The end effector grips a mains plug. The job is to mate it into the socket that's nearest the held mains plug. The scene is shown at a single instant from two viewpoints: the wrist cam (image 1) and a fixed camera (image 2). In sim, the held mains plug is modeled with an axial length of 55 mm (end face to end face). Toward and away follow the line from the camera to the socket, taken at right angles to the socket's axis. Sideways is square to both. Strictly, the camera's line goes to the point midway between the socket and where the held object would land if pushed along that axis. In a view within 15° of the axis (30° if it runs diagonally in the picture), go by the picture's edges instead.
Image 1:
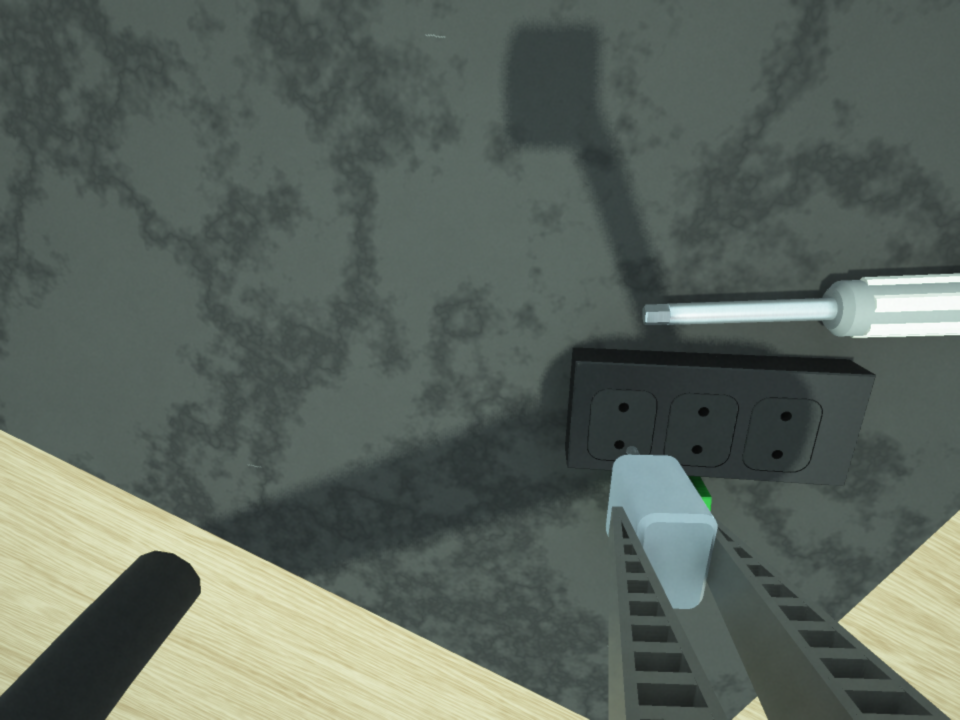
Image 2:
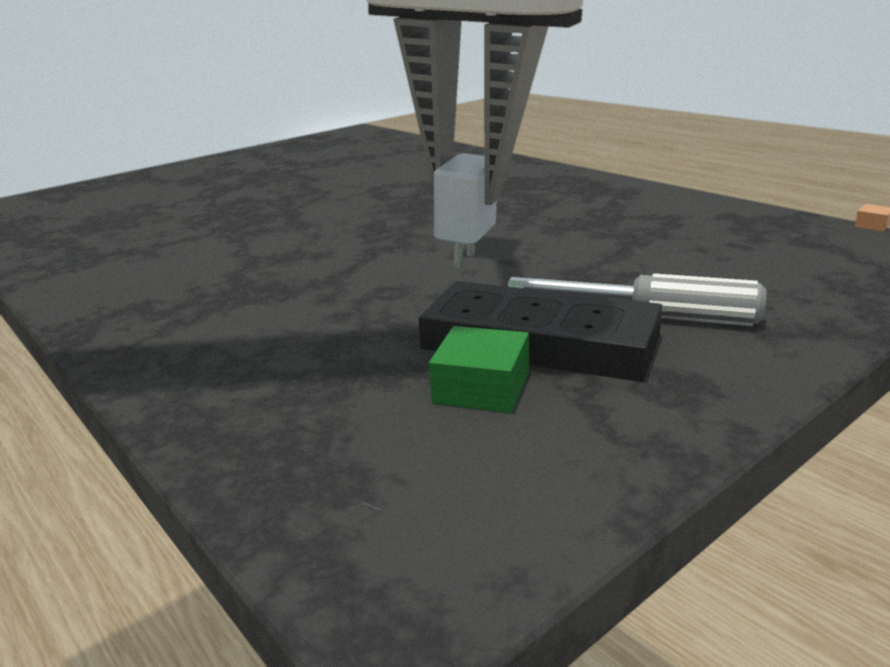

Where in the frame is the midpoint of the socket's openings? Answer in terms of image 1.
(621, 426)

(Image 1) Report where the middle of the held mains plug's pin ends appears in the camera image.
(628, 470)

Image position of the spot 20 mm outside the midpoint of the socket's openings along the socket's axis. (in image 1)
(629, 447)

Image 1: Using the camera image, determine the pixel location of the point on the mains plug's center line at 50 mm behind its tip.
(668, 556)

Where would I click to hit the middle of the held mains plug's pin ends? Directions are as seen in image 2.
(464, 261)

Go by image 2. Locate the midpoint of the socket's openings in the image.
(471, 304)

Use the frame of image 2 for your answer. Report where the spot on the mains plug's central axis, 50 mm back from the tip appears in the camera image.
(466, 172)

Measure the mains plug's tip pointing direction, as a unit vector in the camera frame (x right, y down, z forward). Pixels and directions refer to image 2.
[-0.01, 0.87, 0.49]

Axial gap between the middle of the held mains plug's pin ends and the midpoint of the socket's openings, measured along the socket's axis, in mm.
28.2 mm

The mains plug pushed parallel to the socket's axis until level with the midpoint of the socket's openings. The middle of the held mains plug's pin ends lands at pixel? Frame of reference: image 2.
(466, 308)

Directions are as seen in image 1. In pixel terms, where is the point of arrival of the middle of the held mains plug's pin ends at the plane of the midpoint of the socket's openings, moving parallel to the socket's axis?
(618, 437)

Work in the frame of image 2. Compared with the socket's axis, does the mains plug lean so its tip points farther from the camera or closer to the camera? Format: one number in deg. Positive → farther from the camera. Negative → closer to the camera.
2.6

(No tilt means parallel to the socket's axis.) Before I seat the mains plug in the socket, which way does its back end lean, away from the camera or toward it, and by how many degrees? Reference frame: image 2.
Toward the camera, by 2.6 degrees.

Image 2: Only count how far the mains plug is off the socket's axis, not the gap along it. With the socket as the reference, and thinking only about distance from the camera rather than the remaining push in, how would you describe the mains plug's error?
Closer to the camera than the target

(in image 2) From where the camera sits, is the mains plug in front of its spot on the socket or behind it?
in front

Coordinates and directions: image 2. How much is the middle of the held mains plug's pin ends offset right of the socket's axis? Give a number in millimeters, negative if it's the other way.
-3.1

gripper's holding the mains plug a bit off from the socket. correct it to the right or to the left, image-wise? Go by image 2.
to the right

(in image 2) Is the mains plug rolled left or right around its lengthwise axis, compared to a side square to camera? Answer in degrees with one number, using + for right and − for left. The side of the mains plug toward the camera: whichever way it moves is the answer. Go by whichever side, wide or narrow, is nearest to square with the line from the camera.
-21.0

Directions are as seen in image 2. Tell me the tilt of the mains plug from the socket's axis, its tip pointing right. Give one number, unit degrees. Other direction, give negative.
-4.0
